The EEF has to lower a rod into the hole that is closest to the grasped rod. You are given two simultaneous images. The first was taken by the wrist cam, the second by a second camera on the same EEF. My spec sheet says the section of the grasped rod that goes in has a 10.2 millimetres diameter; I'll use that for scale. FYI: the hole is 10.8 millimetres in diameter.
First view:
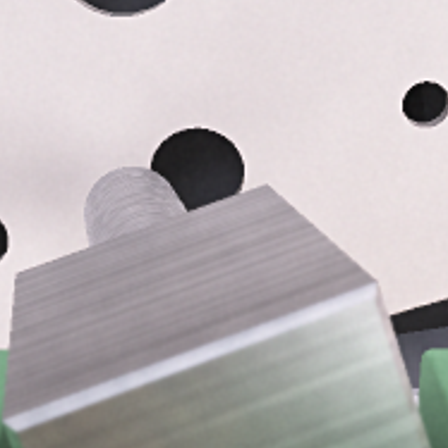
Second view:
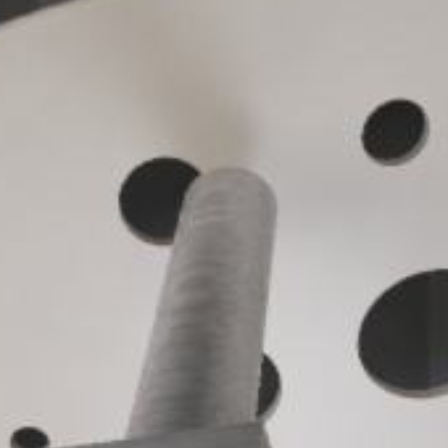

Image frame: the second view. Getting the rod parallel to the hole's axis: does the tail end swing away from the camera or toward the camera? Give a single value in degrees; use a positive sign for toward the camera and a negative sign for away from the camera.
7

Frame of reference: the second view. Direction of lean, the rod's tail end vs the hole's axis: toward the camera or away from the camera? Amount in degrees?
Away, 7°

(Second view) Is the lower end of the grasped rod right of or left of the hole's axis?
Right

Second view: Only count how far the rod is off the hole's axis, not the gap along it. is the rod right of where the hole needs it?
yes

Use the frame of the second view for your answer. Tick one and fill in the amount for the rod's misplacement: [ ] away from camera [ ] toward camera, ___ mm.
Toward camera, 0.8 mm

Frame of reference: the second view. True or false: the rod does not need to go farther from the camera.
False

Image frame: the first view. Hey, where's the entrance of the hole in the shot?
[197, 173]

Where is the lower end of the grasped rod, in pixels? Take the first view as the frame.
[131, 213]

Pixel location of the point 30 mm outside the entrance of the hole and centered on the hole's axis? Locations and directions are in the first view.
[187, 279]

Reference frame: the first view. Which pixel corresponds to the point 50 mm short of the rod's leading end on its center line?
[191, 363]

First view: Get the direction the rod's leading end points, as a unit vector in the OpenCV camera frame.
[-0.16, -0.12, 0.98]

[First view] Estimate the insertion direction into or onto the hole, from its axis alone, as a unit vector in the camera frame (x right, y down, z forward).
[0.00, -0.27, 0.96]

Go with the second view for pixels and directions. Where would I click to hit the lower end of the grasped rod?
[230, 209]

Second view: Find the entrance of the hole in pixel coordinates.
[164, 202]

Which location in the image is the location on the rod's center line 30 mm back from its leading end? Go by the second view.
[199, 383]

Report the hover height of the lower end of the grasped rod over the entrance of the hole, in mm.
7.6 mm

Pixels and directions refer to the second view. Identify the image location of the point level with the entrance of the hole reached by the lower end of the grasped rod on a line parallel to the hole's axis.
[224, 185]

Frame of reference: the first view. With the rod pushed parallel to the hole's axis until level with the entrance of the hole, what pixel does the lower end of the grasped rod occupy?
[137, 190]

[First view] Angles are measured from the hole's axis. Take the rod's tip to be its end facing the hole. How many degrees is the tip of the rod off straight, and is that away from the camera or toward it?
10°, away from the camera
